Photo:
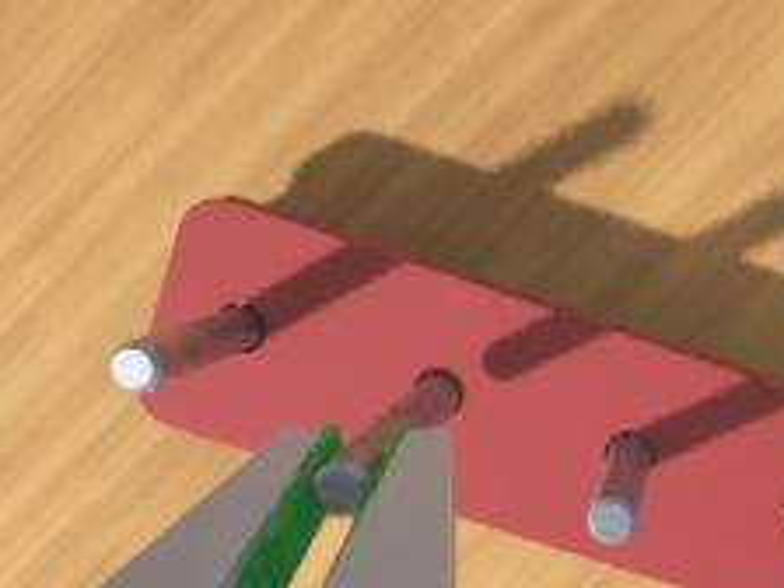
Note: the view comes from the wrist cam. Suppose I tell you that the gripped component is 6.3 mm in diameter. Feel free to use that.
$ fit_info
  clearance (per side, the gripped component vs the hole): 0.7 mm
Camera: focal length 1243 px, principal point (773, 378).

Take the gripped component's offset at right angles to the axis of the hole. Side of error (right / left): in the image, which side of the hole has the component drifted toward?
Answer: Right
